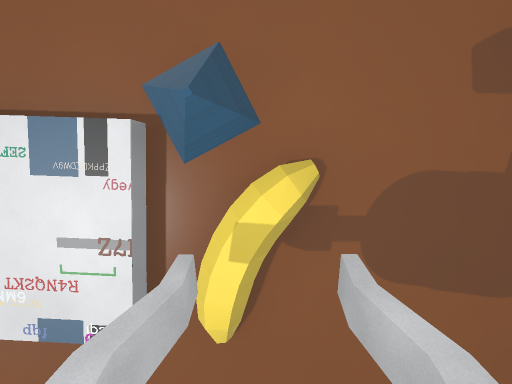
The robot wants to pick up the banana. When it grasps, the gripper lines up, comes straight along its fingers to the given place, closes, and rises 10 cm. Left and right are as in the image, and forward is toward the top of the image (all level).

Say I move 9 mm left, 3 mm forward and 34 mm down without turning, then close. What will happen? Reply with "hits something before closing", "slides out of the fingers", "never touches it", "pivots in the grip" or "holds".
slides out of the fingers
